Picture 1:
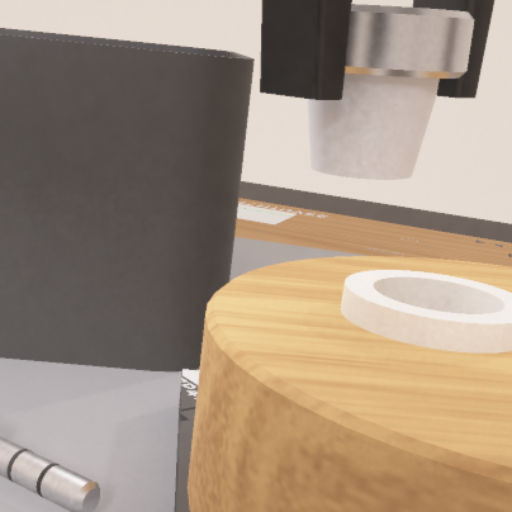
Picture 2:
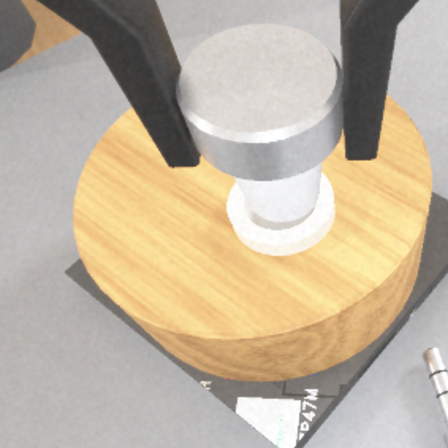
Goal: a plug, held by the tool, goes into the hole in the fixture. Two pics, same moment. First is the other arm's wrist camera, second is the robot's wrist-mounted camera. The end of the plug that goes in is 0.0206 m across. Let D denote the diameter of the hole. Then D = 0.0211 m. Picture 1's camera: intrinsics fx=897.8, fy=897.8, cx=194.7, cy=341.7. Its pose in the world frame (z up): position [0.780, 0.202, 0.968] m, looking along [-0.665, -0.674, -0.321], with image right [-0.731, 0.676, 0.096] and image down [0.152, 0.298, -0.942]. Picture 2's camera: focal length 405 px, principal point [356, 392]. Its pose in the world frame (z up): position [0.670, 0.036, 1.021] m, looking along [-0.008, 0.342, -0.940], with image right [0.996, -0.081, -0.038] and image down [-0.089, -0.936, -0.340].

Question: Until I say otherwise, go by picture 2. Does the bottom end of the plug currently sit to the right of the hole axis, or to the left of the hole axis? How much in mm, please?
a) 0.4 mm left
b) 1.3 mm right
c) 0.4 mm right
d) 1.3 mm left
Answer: b
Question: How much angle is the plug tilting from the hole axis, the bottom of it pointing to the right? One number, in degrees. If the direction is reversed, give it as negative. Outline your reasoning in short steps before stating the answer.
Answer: Bottom at [283, 192]
20 mm back along its center line: [265, 106]
If it were straight, that would be at [260, 105]
The difference has a component of 3.7 px to the right
At about 5.46 px/mm, that's 3.7 / 5.46 = 0.7 mm
Its tail end leans asin(0.7 / 20) = 2° that way, so its bottom points to the left
So: -2
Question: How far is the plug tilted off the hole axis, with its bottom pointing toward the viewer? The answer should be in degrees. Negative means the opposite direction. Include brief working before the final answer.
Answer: If it were straight, the plug would be seen about 47° from end-on
It's seen about 46° from end-on
Its tail end leans 47 - 46 = 1° toward the viewer, so its bottom points away from the viewer
So: -1
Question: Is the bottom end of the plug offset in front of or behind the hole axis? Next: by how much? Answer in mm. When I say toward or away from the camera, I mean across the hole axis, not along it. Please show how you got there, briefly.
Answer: Picture 2: bottom at [283, 192], hole at [280, 200]
Picture 1: bottom at [361, 171], hole at [438, 294]
Let g be the gap along the axis, d the offset away from picture 2's camera, and s the offset to the right in picture 2
s ≈ 1.3 mm
In picture 2 it looks 1.4 mm out along the axis: 0.73 g + 0.69 d = 1.4
In picture 1 it looks 18.0 mm out along the axis: 0.97 g - 0.08 d - 0.22 s = 18.0
Solving: g = 17.5 mm, d = -16.5 mm
So: In front, 16.5 mm
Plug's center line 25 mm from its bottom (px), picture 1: [380, 10]
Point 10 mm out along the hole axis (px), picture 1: [449, 234]
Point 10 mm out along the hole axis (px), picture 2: [272, 170]
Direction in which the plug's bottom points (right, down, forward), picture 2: [0.00, 0.33, 0.94]
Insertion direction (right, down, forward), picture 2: [0.04, 0.34, 0.94]
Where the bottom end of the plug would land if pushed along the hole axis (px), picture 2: [296, 244]
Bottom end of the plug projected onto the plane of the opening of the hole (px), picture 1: [345, 272]
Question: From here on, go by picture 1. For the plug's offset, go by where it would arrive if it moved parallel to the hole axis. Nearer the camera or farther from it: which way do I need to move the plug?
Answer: Nearer the camera.
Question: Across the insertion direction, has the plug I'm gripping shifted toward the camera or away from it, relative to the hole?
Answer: It has shifted away from the camera.
